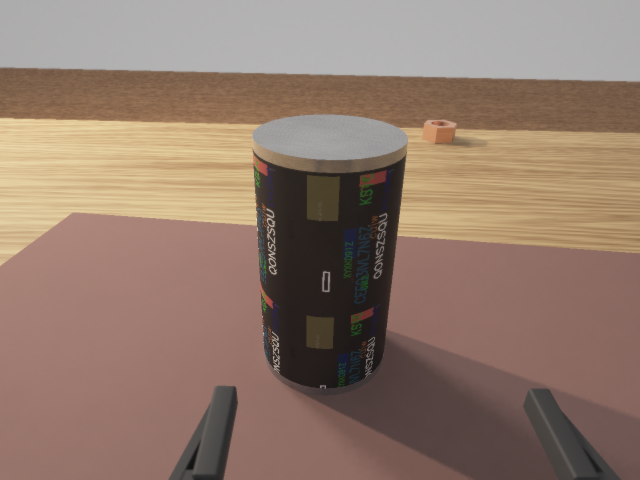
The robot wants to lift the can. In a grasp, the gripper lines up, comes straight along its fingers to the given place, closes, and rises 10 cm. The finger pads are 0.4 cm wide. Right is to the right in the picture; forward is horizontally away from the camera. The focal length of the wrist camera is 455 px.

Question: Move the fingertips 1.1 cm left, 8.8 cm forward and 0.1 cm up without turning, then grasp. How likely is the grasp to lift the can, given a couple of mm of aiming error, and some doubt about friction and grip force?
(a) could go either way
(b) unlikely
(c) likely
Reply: b

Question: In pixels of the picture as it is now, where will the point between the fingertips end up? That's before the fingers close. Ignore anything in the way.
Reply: (330, 230)
